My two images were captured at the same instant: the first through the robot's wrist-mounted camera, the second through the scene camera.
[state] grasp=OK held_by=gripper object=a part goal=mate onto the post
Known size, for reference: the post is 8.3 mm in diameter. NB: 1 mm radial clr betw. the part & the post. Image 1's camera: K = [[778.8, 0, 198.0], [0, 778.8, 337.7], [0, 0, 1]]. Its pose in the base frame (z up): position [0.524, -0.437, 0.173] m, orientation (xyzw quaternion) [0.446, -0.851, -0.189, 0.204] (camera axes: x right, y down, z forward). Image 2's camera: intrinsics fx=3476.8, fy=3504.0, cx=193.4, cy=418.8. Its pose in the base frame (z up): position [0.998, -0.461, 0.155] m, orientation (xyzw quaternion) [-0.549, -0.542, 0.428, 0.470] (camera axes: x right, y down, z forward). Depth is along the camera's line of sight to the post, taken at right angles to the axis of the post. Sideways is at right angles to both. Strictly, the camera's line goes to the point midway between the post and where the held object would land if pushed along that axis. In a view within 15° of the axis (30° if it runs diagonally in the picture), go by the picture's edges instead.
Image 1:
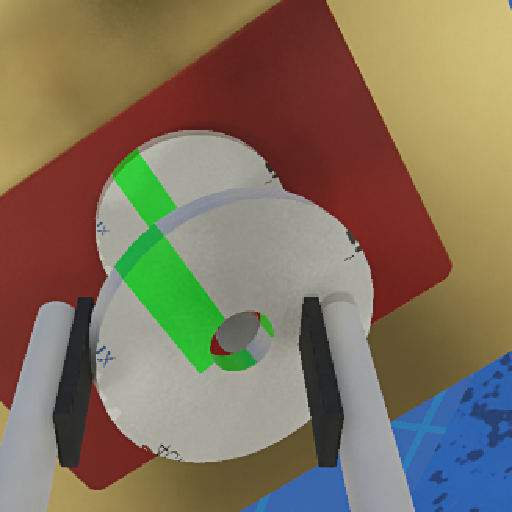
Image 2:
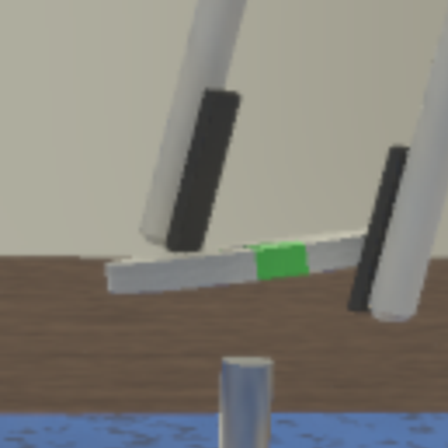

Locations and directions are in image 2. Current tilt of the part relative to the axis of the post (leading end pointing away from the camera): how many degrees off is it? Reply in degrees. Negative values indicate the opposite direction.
-6

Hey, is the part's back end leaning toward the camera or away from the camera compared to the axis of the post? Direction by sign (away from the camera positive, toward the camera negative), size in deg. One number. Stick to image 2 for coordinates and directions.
6

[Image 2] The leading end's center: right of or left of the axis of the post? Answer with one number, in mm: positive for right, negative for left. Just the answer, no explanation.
0

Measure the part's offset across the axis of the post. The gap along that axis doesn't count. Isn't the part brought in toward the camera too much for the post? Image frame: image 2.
Yes

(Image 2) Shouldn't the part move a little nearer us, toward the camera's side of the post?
No

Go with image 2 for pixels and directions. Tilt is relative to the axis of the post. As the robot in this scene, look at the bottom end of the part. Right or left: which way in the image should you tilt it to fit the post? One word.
left

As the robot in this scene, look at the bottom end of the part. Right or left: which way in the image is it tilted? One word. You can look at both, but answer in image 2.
right
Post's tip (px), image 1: (239, 333)
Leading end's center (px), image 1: (229, 326)
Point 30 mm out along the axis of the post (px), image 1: (286, 437)
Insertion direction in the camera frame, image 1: [-0.18, -0.50, 0.85]
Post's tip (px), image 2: (247, 360)
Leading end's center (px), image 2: (249, 275)
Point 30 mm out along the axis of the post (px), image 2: (255, 173)
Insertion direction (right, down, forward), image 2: [-0.04, 0.98, 0.19]
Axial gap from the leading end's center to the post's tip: 15 mm
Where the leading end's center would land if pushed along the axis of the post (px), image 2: (245, 374)
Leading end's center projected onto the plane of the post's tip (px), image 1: (210, 281)

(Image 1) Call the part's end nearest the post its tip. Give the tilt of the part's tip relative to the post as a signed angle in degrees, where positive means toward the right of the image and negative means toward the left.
-10°

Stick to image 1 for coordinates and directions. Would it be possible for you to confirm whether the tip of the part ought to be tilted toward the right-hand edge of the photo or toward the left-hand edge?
It ought to be tilted toward the right-hand edge.

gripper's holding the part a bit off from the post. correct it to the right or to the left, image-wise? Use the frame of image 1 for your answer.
to the right
